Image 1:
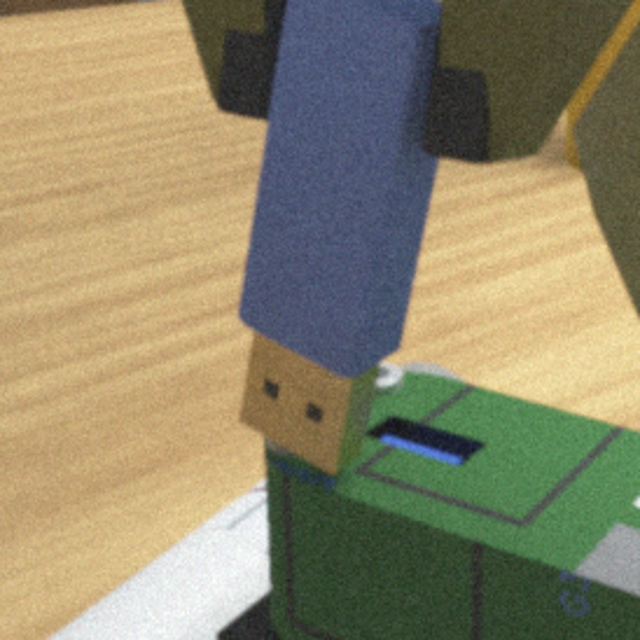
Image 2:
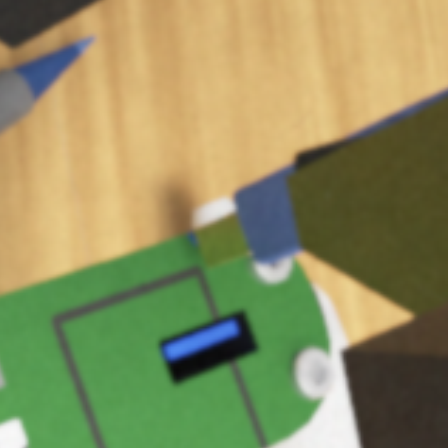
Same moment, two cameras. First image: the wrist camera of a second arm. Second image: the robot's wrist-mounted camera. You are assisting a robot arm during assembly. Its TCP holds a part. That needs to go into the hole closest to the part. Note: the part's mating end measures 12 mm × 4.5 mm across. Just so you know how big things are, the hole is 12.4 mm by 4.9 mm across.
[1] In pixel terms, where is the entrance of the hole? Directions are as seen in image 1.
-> [425, 439]
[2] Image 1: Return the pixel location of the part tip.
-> [300, 439]
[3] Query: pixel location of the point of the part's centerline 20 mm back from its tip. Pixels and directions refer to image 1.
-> [332, 263]
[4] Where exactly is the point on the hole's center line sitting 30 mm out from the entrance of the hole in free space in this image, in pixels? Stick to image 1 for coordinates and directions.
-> [424, 166]
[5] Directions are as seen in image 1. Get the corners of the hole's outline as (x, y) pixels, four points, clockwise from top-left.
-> [361, 435], [391, 414], [488, 443], [461, 466]
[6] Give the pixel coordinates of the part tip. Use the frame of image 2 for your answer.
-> [247, 232]
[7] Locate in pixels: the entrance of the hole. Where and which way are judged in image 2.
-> [209, 346]
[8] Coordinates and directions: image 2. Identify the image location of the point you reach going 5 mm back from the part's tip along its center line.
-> [268, 223]
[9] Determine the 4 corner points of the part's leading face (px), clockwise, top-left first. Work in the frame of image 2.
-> [191, 229], [286, 196], [300, 235], [206, 269]
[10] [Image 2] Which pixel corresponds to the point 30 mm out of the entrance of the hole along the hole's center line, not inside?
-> [416, 283]
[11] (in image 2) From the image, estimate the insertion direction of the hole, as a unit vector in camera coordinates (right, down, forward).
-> [-0.48, 0.24, 0.85]
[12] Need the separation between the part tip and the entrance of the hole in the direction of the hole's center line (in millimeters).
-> 3.0
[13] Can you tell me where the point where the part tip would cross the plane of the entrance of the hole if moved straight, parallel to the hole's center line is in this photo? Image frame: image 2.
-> [230, 239]
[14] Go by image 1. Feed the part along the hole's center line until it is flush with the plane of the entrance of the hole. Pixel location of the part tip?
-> [300, 465]
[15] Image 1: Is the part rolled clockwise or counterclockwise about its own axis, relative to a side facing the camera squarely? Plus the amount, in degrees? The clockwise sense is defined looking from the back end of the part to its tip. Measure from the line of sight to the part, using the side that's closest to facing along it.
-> 35° clockwise
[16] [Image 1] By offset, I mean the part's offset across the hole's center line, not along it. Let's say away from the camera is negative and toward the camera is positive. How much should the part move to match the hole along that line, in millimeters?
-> -2.9 mm
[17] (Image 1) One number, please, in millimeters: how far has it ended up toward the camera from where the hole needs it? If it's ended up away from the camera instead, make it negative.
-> +2.9 mm
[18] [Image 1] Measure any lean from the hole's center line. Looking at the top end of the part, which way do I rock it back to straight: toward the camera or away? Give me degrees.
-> Away from the camera, 7°
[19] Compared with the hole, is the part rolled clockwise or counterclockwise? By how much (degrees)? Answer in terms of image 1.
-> 0°
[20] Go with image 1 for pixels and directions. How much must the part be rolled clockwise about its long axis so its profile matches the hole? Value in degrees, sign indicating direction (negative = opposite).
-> 0
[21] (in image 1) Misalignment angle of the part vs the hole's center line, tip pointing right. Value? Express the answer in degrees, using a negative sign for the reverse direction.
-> -10
